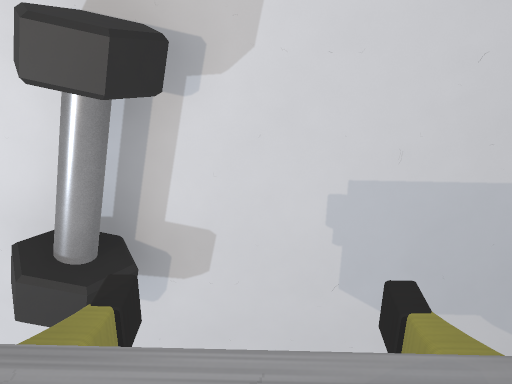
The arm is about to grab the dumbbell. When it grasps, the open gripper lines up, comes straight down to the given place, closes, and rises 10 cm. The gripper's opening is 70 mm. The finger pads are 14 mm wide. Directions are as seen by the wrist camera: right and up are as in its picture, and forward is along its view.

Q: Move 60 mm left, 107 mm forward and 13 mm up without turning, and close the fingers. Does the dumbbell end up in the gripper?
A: No

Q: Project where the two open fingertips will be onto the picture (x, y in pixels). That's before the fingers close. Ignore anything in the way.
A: (77, 226) and (210, 229)

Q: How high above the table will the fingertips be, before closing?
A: 49 mm
